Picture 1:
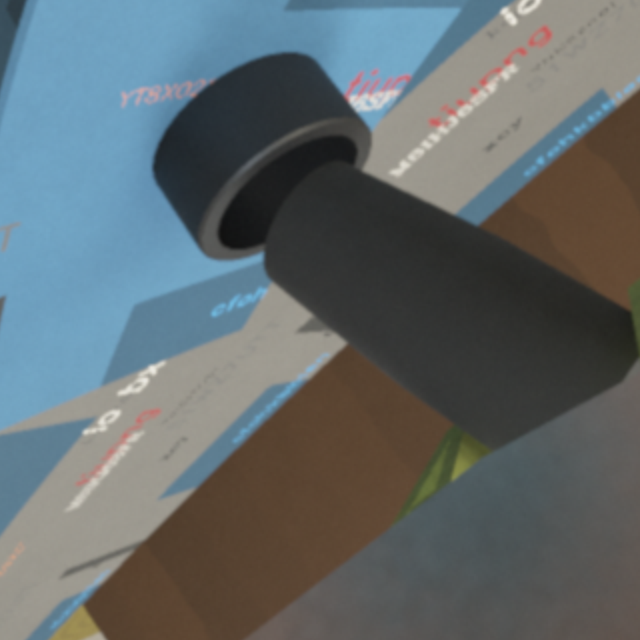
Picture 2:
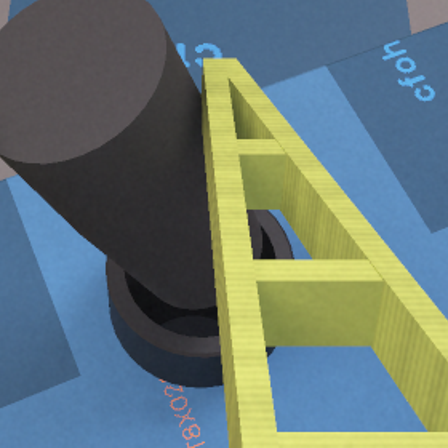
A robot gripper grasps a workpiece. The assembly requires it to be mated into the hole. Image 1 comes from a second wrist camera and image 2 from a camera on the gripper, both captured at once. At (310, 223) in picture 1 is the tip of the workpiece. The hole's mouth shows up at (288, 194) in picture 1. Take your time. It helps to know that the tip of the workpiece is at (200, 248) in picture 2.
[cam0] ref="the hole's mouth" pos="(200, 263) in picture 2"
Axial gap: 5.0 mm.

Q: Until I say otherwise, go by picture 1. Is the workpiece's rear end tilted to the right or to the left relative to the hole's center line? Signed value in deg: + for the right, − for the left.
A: 18
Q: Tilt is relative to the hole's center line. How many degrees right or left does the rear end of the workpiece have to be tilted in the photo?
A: 18° left.
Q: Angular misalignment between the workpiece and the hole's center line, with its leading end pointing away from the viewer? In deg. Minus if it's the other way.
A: 7
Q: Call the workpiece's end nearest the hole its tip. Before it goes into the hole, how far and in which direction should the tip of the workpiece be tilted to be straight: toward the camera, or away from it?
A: 7° toward the camera
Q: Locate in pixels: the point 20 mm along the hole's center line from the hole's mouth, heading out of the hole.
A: (381, 320)
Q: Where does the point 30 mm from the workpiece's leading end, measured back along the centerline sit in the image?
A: (516, 353)
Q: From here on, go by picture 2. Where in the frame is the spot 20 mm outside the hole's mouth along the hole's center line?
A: (204, 191)
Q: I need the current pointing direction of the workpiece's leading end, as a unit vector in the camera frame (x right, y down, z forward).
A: [0.34, 0.55, 0.76]
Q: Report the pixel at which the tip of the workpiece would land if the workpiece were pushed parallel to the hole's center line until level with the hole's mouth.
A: (199, 264)
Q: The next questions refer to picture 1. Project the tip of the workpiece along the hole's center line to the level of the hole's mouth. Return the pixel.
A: (289, 193)
